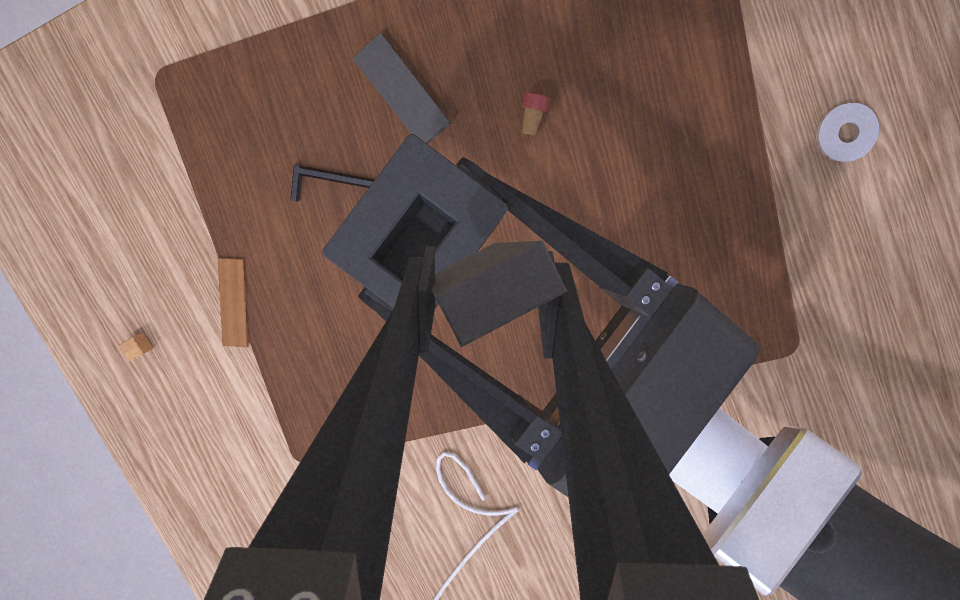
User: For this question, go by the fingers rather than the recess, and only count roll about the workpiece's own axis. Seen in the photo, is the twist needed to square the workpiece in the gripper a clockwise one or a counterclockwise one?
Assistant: It's a clockwise twist.

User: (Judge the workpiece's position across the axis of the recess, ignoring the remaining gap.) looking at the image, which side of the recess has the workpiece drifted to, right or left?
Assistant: right

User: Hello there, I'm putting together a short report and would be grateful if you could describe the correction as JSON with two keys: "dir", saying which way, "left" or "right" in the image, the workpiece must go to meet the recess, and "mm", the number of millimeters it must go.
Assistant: {"dir": "left", "mm": 22.8}

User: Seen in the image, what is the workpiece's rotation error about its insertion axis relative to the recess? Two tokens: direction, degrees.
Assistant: clockwise 26

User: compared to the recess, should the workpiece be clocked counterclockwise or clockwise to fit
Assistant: counterclockwise

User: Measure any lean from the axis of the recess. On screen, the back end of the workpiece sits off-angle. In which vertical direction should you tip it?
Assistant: Up

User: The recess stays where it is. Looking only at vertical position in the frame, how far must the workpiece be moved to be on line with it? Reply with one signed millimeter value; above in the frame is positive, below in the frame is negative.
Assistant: +16.3 mm

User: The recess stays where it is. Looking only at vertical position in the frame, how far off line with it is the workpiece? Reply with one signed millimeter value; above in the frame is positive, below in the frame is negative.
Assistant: -16.3 mm

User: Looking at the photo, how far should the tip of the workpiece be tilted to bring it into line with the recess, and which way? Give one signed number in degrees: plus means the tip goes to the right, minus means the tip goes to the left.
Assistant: 5°

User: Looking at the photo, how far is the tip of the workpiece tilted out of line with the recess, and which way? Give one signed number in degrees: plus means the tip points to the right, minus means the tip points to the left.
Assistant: -5°
